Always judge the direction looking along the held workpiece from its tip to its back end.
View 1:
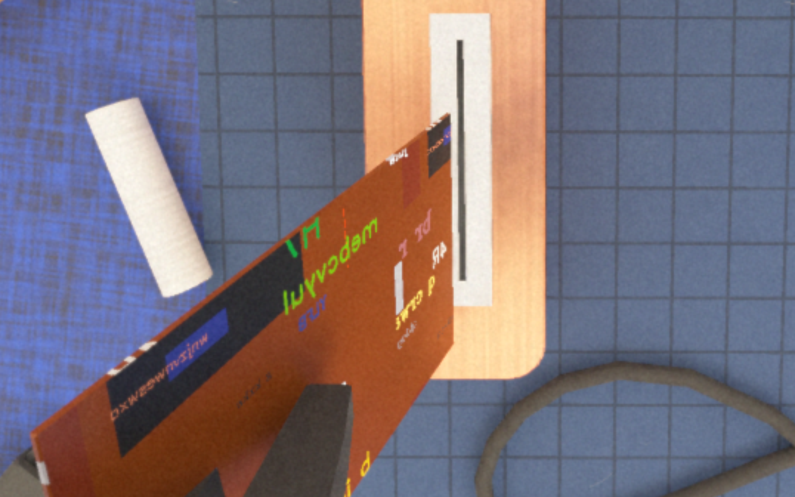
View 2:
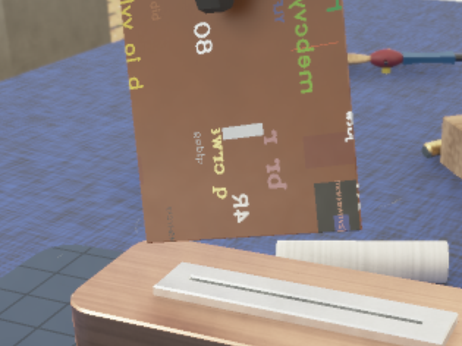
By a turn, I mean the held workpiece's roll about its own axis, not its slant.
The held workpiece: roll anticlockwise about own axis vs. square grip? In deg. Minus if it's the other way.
+1.9
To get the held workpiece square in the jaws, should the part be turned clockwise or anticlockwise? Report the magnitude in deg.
clockwise, 1.9°
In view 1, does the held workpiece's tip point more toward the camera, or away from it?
away
